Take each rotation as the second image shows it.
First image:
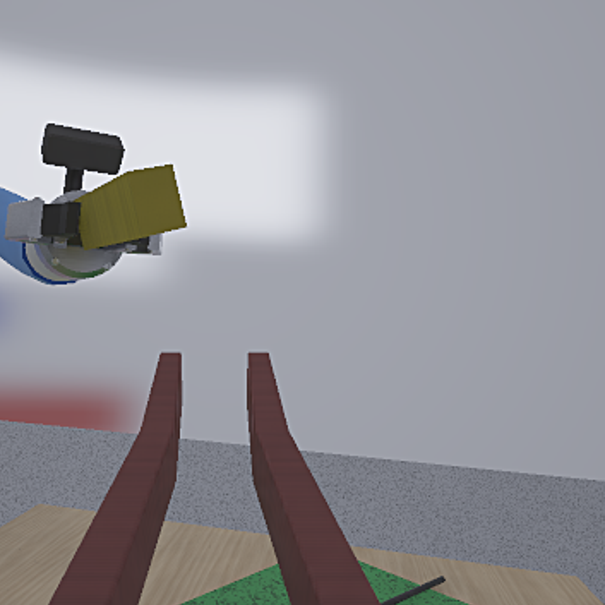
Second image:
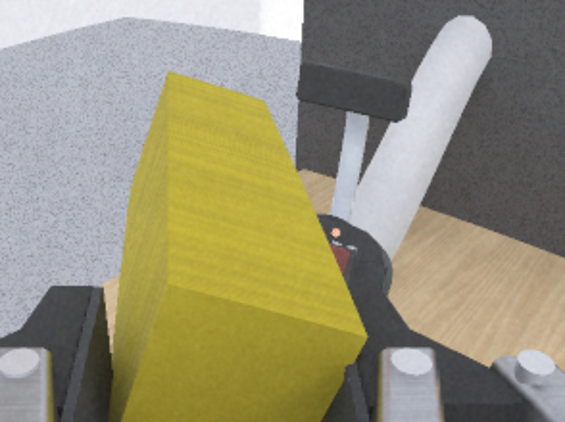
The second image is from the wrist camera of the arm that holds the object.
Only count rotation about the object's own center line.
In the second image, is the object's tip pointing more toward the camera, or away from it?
Away
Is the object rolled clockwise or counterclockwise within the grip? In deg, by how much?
Clockwise, 19 deg
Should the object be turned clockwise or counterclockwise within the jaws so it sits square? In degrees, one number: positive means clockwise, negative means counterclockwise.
-19
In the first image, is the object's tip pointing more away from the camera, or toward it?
Toward
